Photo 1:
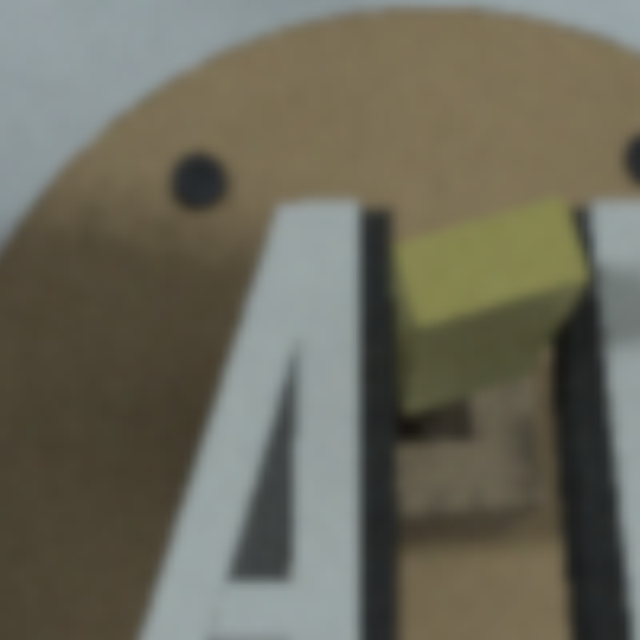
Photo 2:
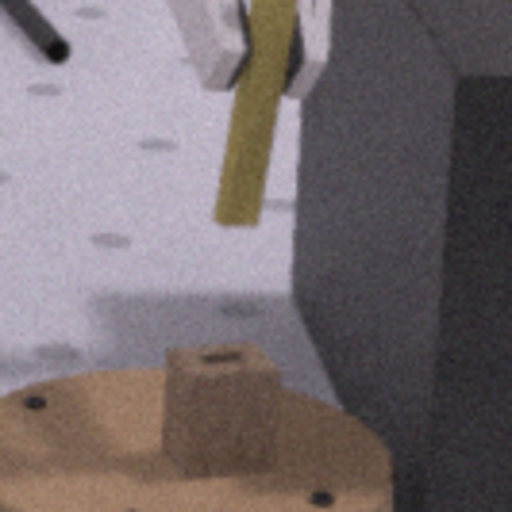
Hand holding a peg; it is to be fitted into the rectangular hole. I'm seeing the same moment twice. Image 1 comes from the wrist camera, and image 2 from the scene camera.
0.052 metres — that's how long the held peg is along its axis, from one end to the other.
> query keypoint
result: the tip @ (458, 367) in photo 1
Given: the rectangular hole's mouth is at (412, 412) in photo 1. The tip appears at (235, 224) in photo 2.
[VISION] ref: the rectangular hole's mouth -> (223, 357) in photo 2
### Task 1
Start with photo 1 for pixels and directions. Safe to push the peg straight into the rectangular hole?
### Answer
Not yet. Tilt the peg's back end 8° to the right and 4° toward the top of the picture, pivoting on its tip. Turn it 12° clockwise, as seen from its back end. Move the peg 1 mm to the right and 1 mm toward the top of the picture. Then guide it straight in.

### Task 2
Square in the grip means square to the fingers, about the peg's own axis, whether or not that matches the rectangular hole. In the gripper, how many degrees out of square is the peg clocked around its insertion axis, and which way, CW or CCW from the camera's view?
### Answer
16° CCW

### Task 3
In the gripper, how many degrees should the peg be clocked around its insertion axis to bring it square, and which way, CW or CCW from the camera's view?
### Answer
16° CW
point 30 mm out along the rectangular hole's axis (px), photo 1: (495, 333)
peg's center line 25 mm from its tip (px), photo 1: (471, 325)
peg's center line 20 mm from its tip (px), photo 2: (255, 112)
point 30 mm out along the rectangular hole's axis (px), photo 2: (232, 196)
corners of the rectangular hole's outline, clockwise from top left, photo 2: (198, 355), (240, 351), (249, 360), (206, 364)
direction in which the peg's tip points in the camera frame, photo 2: [-0.14, 0.97, 0.19]
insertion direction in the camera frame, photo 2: [-0.02, 0.96, 0.29]
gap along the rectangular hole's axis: 24 mm
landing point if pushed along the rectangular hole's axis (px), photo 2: (228, 355)
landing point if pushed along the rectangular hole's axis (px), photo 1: (394, 427)
